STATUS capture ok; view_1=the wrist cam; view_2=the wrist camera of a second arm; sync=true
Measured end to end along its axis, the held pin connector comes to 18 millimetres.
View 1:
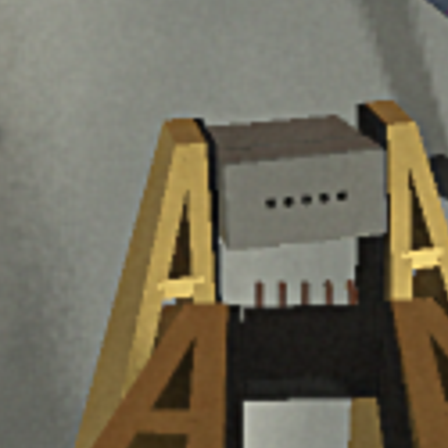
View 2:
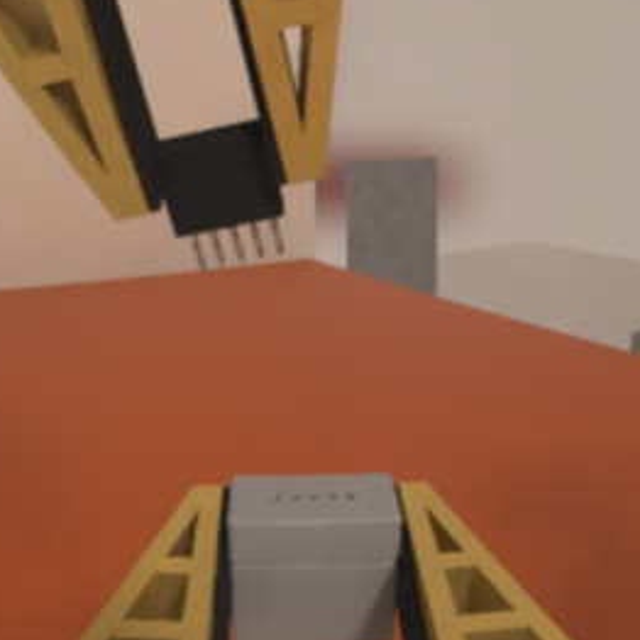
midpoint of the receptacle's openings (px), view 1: [306, 199]
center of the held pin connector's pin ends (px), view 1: [304, 283]
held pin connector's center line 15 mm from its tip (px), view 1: [310, 369]
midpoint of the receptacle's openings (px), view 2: [313, 496]
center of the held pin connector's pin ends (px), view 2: [242, 260]
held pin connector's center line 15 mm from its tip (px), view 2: [212, 157]
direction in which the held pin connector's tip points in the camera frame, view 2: [0.21, 0.88, 0.43]
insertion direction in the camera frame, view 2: [0.00, 0.99, 0.14]
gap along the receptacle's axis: 35 mm
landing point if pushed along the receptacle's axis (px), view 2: [247, 495]
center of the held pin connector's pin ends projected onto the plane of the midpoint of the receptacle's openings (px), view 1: [241, 203]
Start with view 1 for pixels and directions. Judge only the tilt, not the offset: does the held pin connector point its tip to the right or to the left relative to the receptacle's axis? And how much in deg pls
right, 12°
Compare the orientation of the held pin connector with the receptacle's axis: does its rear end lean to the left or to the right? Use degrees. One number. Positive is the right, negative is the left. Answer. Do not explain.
-12
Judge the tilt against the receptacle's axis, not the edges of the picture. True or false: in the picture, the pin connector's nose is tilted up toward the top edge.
True
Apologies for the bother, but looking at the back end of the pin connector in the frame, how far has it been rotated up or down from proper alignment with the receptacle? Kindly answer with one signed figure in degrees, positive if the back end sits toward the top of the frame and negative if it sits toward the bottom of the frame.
-18°
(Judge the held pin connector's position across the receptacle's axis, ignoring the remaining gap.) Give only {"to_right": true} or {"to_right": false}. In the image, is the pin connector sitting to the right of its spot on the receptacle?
{"to_right": false}
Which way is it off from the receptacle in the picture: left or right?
Left
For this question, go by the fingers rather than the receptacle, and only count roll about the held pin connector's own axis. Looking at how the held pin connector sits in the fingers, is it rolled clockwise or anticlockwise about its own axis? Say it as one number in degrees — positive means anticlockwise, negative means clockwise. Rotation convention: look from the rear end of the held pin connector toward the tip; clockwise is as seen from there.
0
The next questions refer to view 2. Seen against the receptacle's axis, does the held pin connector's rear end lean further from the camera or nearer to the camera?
nearer
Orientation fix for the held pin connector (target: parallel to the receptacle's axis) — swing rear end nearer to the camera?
no
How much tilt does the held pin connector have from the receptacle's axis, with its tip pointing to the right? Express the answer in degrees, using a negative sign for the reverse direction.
+12
